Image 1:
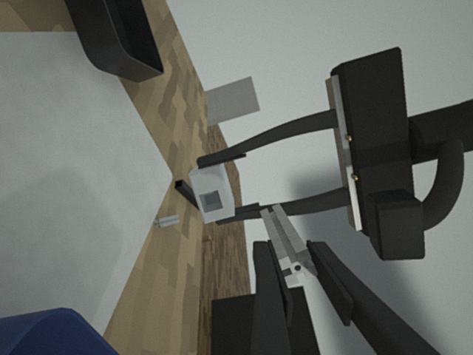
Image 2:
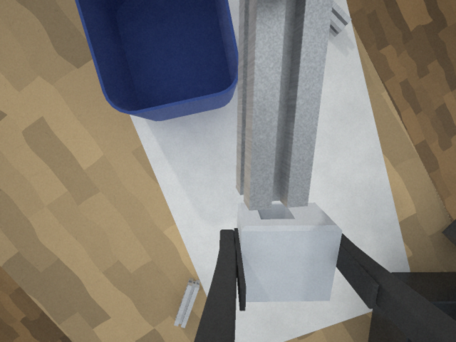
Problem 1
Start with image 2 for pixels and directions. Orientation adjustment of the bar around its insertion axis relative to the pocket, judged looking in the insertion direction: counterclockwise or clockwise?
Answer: clockwise

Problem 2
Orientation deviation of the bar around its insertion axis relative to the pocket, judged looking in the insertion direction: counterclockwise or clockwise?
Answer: counterclockwise

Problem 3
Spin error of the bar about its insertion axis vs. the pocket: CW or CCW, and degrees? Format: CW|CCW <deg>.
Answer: CCW 8.6

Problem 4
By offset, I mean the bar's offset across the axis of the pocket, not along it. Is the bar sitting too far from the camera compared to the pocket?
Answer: No

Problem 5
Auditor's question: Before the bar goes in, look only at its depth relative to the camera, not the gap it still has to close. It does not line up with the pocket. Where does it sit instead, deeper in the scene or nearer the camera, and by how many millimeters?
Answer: Nearer the camera, 48.2 mm

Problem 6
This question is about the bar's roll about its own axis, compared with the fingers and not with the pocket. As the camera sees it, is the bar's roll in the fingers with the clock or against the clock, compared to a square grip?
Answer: against the clock

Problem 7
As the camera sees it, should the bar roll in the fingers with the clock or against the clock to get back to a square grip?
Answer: with the clock

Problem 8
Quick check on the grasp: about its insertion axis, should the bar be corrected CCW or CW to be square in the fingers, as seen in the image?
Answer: CW

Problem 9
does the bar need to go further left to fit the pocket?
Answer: no
